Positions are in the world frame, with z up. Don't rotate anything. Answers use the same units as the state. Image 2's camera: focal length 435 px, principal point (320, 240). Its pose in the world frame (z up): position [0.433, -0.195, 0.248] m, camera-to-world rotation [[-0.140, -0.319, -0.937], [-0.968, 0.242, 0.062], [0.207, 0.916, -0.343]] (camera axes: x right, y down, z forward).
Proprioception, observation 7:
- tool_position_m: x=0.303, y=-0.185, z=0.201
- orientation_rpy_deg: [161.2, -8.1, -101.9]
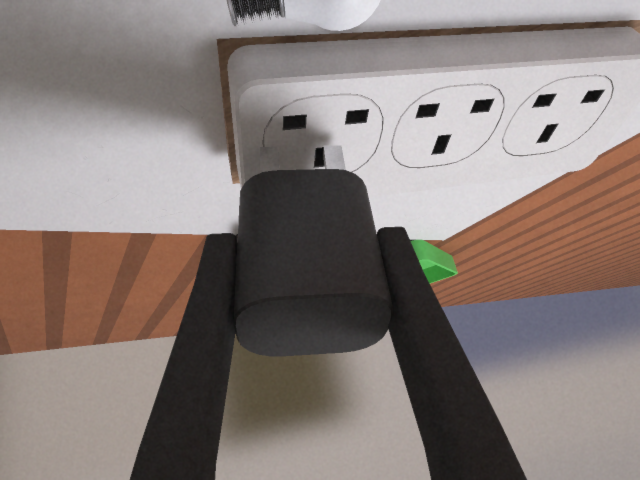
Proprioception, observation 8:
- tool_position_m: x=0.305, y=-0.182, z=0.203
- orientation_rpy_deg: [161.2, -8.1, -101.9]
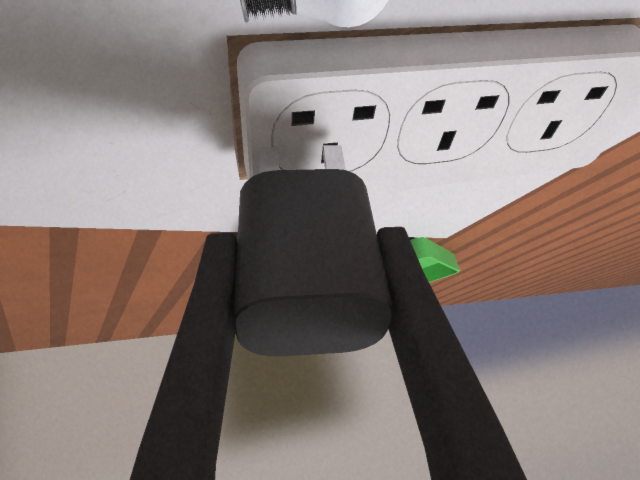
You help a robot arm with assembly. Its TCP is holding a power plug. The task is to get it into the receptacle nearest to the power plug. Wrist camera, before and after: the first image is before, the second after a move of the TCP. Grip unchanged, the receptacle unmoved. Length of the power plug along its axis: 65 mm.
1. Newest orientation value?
[161.2, -8.1, -101.9]

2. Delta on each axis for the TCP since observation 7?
x=0.002, y=0.003, z=0.002

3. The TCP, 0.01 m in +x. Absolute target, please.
x=0.315, y=-0.182, z=0.203
